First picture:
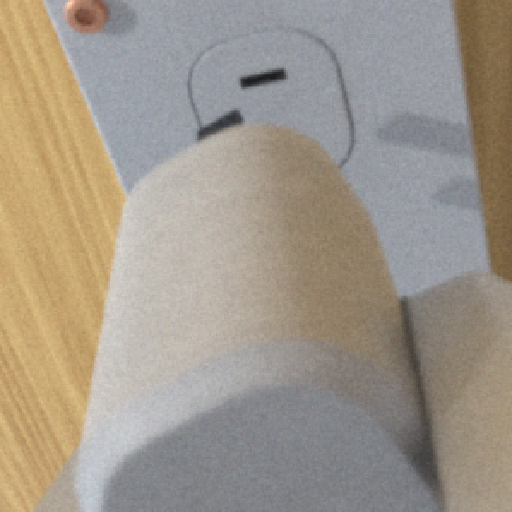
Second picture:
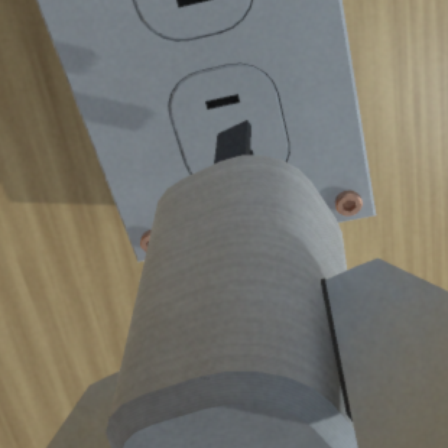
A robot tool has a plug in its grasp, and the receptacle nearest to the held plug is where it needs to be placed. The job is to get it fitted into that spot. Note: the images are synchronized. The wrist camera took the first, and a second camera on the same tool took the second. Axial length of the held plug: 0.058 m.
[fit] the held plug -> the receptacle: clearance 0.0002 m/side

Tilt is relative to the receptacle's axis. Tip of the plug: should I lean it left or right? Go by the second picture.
Left.
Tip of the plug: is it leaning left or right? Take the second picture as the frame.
Right.
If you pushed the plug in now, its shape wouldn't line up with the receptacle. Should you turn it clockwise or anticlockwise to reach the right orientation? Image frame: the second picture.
Turn it clockwise.
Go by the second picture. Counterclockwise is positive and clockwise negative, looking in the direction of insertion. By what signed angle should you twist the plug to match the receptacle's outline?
-17°
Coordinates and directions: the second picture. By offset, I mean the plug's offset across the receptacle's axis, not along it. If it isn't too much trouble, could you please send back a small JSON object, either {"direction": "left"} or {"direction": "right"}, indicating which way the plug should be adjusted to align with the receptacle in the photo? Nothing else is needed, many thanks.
{"direction": "left"}
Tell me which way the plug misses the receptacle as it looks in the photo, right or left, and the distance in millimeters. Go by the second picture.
Right, 4 millimeters
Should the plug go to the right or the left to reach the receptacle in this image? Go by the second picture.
The left
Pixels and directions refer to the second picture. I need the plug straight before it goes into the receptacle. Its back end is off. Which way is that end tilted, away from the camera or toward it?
Away from the camera.
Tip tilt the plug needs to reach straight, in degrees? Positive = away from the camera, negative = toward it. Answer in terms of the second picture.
+8°
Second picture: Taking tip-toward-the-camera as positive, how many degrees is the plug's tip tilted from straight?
8 degrees
